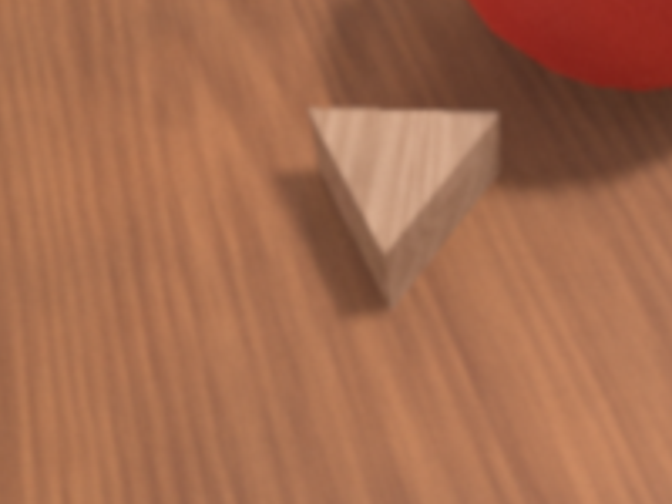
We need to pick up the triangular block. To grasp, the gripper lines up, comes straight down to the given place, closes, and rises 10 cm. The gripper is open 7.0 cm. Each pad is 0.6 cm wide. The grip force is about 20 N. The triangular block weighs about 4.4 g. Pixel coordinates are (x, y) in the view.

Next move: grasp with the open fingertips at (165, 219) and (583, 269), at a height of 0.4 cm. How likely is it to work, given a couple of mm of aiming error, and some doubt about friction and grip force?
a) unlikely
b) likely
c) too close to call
c
